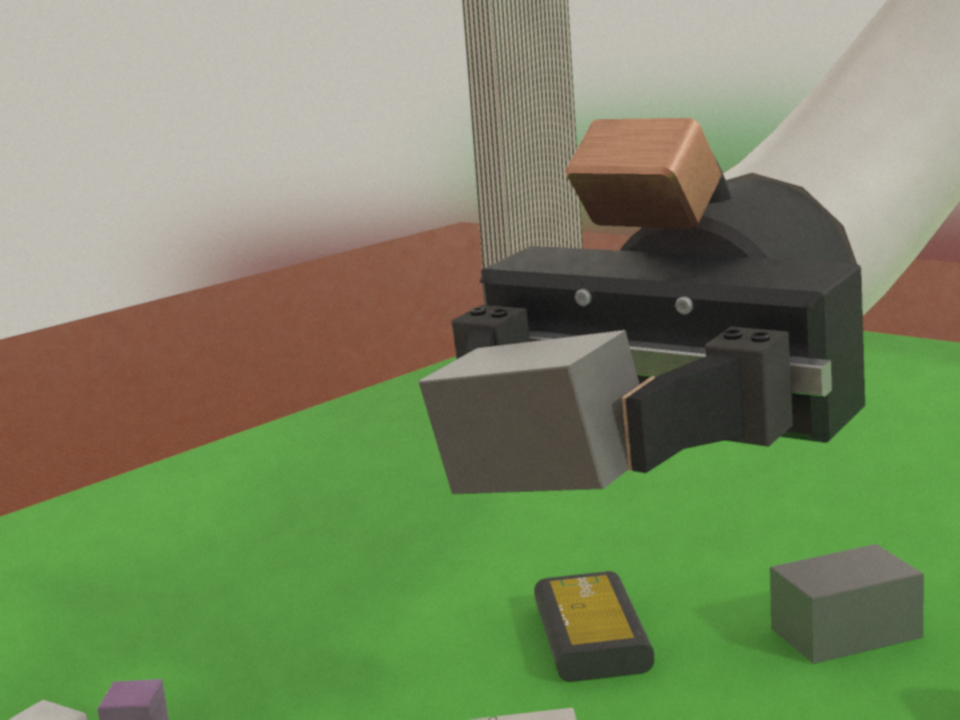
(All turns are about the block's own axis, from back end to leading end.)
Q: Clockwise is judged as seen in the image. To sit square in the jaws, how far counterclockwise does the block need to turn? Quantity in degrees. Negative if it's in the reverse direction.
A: -11
